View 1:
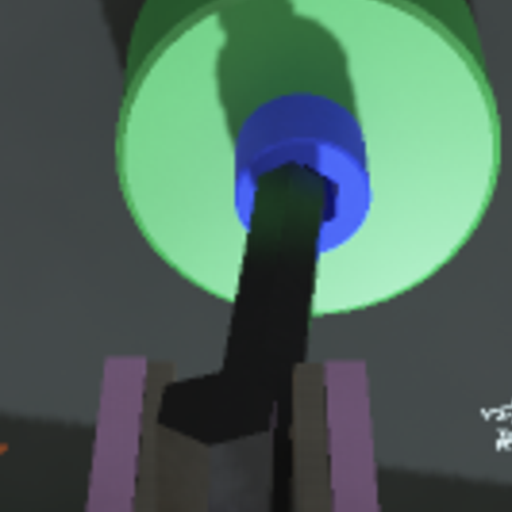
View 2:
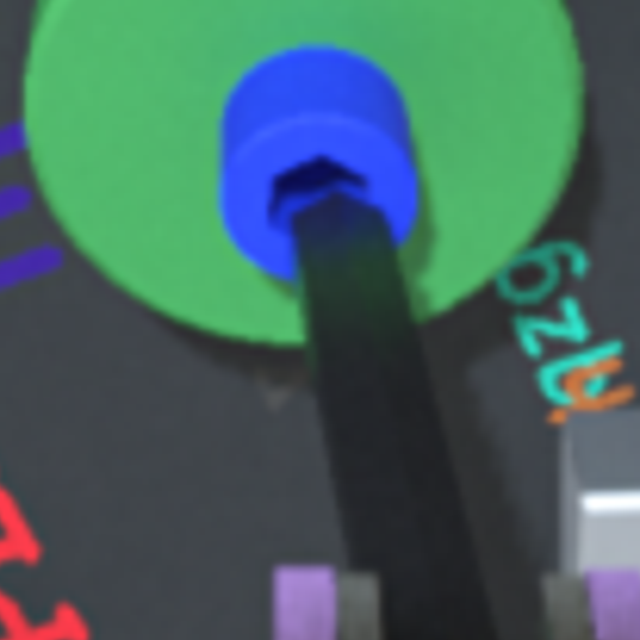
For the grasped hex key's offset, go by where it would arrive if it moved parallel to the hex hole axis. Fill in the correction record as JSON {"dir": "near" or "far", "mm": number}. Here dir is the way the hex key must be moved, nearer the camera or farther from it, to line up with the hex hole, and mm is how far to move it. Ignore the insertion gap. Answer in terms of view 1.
{"dir": "far", "mm": 2}
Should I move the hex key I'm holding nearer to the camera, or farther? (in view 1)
I should move it farther.
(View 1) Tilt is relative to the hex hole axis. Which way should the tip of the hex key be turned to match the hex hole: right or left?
Left
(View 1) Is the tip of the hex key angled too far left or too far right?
Too far right
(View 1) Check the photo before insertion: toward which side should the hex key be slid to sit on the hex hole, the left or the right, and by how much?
The right, 1 mm
